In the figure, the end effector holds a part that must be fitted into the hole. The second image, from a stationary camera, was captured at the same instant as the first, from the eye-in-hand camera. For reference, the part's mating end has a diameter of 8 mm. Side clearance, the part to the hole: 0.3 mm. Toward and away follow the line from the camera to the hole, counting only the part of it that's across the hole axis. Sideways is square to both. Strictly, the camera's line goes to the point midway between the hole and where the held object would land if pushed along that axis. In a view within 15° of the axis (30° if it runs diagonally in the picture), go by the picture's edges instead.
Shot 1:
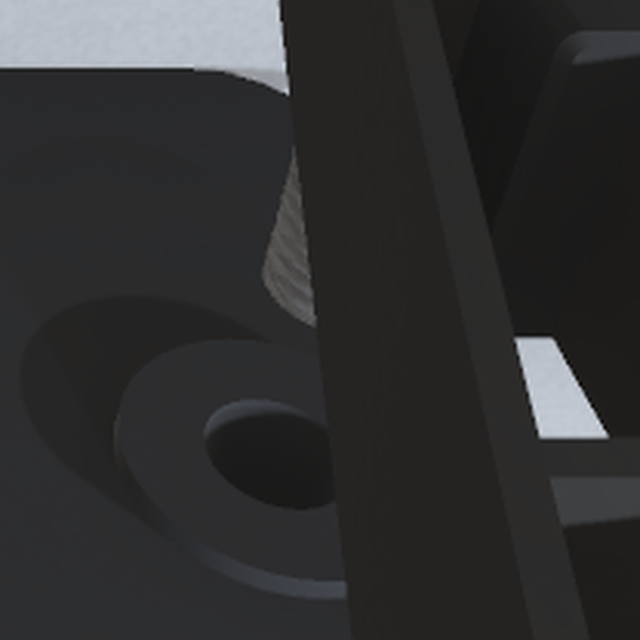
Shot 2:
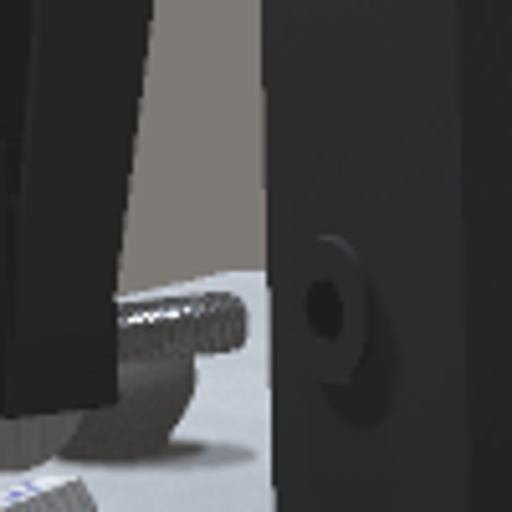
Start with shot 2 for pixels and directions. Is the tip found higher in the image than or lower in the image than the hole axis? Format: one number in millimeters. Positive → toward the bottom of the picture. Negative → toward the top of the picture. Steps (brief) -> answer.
Tip at x=233, y=320, hole at x=324, y=310
Gap along the axis ≈ 13.8 mm
Pushed straight in, it lands at x=323, y=310
Its miss has a component of 0.3 px toward the top of the picture
Scale that way ≈ 7.81 px/mm
Offset = 0.3 / 7.81 = 0.0 mm
Answer: 0.0
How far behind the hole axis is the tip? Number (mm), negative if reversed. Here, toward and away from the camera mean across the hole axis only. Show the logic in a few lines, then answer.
Shot 2: tip at x=233, y=320, hole at x=324, y=310
Shot 1: tip at x=331, y=288, hole at x=277, y=453
Let g be the gap along the axis, d the offset away from shot 2's camera, and s the offset downward in shot 2
s ≈ 0.0 mm
In shot 2 it looks 11.6 mm out along the axis: 0.83 g + 0.56 d = 11.6
In shot 1 it looks 0.2 mm across the axis (right is positive): 0.78 d - 0.63 s = 0.2
Solving: g = 13.8 mm, d = 0.3 mm
Answer: 0.3
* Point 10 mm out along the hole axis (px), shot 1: x=312, y=336
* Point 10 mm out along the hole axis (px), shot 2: x=259, y=318
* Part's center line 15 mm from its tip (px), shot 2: x=133, y=332
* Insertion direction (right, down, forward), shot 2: [0.83, -0.04, 0.55]
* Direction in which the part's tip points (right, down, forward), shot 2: [0.83, -0.04, 0.55]
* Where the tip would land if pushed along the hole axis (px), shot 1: x=280, y=453
